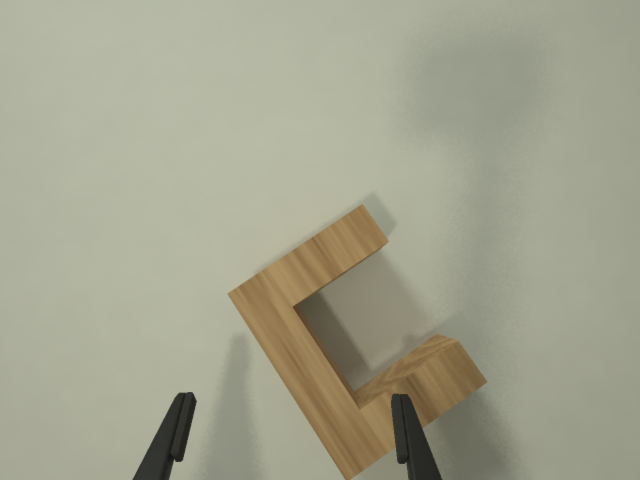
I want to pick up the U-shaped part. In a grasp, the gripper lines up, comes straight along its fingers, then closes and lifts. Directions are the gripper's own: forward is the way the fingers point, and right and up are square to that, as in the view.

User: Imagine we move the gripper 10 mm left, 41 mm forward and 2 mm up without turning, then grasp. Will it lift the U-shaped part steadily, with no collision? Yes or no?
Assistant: Yes

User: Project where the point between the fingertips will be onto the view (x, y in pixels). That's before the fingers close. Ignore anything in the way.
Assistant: (271, 288)
